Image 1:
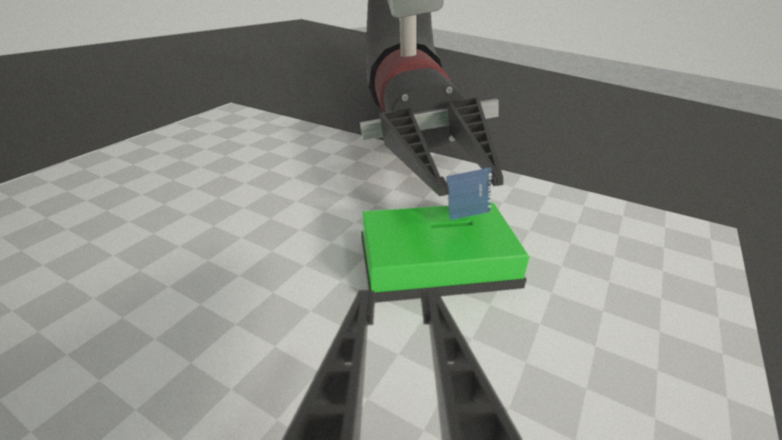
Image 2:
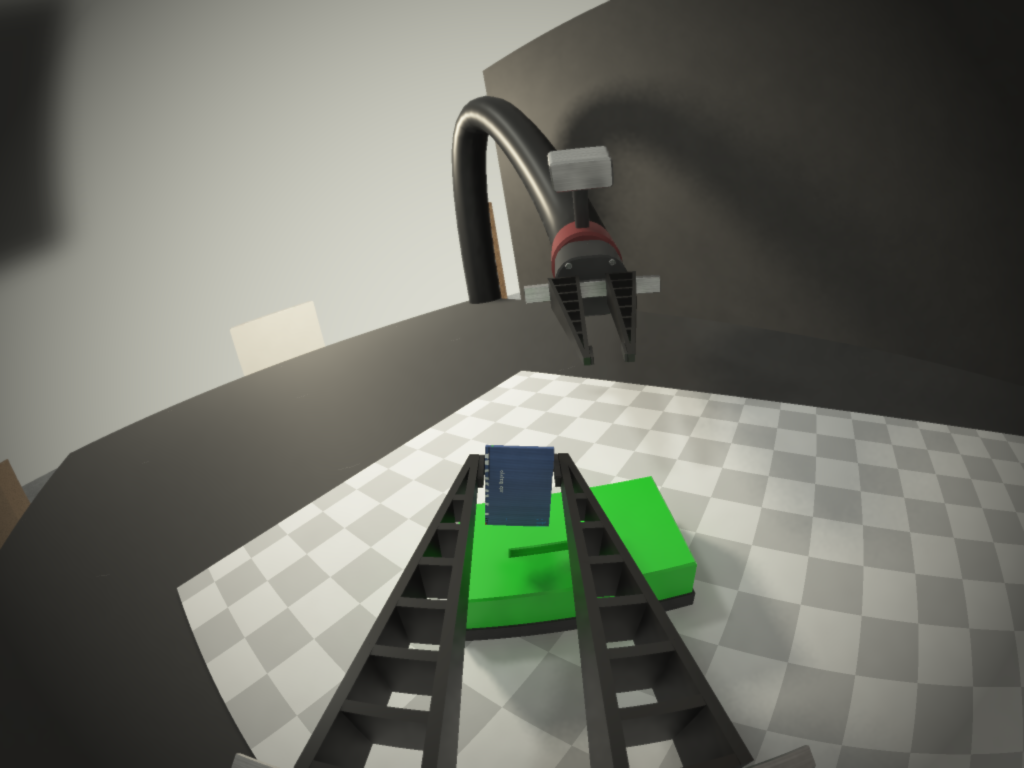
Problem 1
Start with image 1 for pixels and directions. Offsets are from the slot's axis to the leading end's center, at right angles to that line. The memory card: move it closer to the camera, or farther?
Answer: Farther
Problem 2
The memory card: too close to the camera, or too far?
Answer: Too close
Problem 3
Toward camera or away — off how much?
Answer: 1.9 mm toward the camera.
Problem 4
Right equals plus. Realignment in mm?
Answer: -10.1 mm
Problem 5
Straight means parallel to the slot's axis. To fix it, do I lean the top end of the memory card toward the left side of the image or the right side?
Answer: Right side
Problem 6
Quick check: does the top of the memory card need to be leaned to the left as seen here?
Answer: No.
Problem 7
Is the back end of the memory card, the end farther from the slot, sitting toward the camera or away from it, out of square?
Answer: Toward the camera
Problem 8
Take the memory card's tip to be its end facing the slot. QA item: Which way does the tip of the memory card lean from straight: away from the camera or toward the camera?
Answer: The tip leans 12° away from the camera.
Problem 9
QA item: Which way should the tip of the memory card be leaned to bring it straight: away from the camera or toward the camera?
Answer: The tip should be leaned 12° toward the camera.
